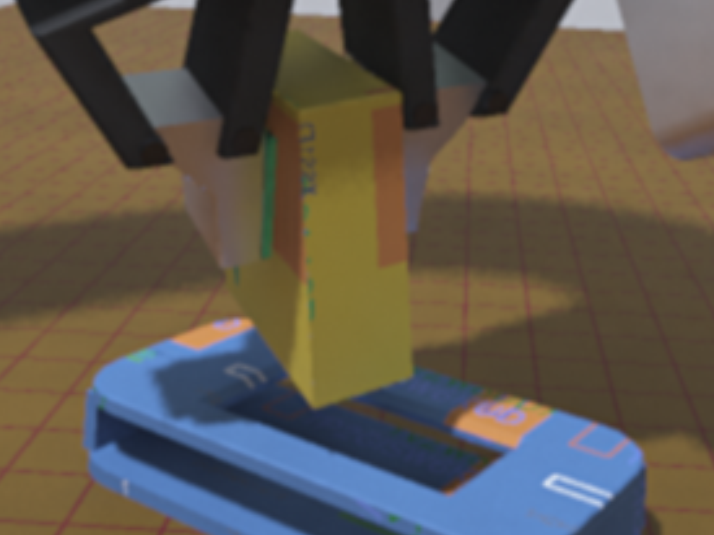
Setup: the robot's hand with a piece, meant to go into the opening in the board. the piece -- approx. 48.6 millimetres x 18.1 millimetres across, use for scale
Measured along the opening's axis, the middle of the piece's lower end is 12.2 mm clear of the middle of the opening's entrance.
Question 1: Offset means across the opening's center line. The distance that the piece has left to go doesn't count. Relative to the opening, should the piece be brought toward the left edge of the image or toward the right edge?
It should be brought toward the right edge.

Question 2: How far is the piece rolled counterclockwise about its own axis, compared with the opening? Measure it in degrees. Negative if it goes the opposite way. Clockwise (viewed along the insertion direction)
-29.2

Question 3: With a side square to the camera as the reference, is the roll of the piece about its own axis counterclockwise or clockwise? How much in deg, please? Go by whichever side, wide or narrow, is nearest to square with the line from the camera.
counterclockwise, 19.6°

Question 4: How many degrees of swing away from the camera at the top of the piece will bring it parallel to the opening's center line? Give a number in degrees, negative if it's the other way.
8.1

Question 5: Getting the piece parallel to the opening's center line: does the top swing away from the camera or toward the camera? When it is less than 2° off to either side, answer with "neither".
away

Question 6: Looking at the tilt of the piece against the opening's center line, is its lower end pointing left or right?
right

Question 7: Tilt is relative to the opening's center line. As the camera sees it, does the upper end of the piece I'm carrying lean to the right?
No

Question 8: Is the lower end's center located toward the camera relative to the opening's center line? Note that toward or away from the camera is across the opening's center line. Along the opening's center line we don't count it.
no

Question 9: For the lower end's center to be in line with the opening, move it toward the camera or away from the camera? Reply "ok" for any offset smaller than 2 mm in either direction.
toward

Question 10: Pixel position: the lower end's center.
(312, 331)

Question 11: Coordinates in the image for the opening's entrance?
(360, 419)

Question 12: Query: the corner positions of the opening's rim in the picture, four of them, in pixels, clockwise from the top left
(212, 399), (288, 363), (515, 440), (448, 488)

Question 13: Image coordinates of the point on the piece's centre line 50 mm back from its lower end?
(299, 68)

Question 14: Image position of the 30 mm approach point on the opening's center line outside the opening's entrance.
(368, 248)

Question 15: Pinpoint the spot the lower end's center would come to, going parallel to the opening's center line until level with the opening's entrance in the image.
(308, 398)
